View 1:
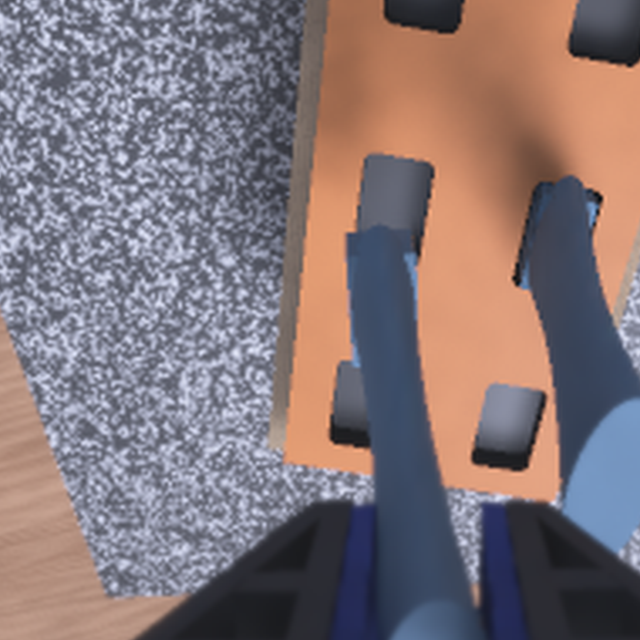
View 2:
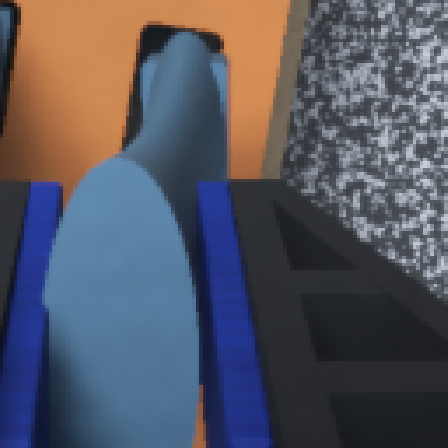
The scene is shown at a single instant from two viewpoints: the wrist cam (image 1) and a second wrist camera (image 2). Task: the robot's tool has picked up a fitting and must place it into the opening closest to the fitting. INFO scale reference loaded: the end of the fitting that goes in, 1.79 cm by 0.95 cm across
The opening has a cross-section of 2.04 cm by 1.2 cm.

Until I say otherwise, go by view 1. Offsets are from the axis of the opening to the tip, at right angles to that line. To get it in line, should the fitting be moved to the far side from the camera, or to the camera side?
To the camera side, 1 mm.
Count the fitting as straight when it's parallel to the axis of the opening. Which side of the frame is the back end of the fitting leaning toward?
Right
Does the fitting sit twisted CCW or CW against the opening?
It sits twisted 10° CCW.
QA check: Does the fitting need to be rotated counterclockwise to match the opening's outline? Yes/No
No
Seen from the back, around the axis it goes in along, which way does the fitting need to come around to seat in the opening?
Clockwise
